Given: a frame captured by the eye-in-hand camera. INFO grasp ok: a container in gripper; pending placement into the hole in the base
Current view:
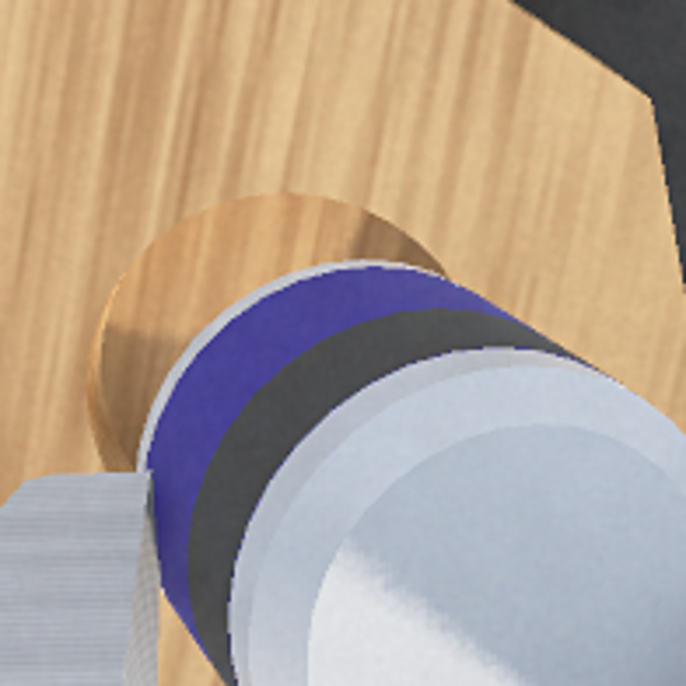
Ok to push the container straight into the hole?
No. Swing the container's tail end 19° left and 4° up in the image, pivoting on its leading end. Shift the container 3.6 mm left and 0.8 mm down in the image. Then push it straight in.
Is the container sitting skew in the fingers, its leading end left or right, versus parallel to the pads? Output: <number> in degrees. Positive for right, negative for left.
-19
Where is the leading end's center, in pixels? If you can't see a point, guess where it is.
(337, 462)
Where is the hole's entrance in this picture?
(286, 392)
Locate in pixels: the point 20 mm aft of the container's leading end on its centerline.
(475, 594)
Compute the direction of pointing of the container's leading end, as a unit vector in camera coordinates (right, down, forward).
[-0.31, -0.26, 0.91]
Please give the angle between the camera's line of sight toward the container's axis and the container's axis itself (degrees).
26°
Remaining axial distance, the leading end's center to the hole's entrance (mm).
Can't tell exactly when looking along the axis: about 19 to 33 mm. A look from the side would help.
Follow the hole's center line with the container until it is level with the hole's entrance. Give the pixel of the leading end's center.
(343, 379)
